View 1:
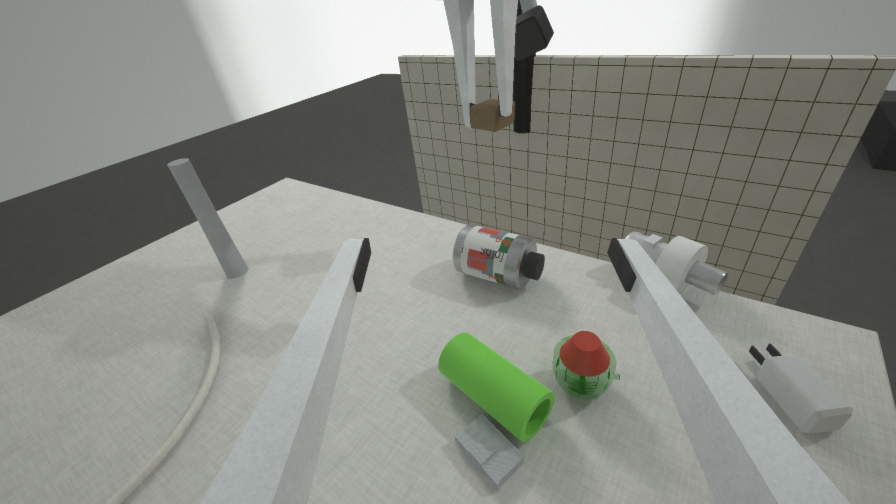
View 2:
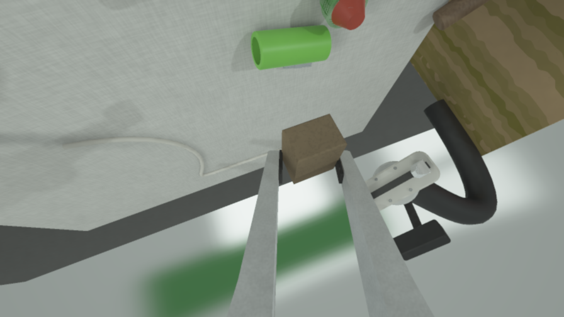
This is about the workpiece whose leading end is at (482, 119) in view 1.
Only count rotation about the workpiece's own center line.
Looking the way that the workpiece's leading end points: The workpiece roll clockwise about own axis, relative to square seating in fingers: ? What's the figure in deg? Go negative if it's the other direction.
-23
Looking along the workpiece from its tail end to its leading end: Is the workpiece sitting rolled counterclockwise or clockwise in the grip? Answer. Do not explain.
Counterclockwise
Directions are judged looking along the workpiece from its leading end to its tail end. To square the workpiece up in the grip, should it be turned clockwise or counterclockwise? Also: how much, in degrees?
23° counterclockwise
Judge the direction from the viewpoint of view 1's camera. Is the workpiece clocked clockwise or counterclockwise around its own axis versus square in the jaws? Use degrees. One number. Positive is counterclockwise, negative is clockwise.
-23
